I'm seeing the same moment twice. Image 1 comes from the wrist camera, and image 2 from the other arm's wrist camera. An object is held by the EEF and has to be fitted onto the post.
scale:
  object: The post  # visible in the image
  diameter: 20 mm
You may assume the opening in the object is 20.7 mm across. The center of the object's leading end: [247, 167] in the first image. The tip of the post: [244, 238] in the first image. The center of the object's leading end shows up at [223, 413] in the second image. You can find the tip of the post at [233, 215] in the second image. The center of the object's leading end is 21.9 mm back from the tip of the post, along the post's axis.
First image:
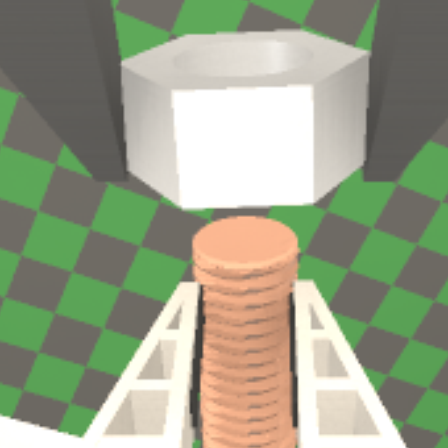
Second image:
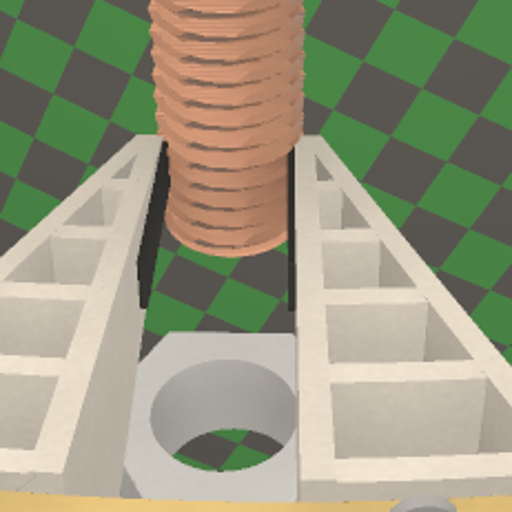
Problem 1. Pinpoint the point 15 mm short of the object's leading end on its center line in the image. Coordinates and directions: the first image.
[243, 71]
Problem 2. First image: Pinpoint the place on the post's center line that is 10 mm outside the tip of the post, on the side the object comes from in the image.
[243, 188]
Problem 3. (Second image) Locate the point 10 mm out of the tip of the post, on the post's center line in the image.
[235, 268]
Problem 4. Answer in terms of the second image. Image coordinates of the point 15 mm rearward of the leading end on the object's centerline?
[230, 473]
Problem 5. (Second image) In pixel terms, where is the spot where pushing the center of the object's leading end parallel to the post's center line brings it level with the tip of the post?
[218, 301]
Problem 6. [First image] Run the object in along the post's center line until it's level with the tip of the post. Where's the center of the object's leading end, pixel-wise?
[250, 289]
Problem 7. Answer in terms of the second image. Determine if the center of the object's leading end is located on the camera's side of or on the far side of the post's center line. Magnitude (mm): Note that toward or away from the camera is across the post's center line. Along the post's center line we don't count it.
Camera's side, 18 mm
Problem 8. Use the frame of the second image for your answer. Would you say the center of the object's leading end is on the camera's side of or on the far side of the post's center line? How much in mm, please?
Camera's side, 18 mm
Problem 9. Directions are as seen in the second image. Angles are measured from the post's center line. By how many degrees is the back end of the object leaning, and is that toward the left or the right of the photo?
2°, toward the right.
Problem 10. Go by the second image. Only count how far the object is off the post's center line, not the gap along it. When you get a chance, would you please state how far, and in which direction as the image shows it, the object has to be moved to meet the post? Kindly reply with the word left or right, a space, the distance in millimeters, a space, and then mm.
right 2 mm
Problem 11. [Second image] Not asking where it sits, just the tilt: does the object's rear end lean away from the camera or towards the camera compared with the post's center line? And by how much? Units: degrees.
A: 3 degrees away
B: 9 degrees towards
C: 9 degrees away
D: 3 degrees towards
A
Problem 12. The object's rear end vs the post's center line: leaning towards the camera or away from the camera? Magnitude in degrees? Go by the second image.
Away, 3 degrees
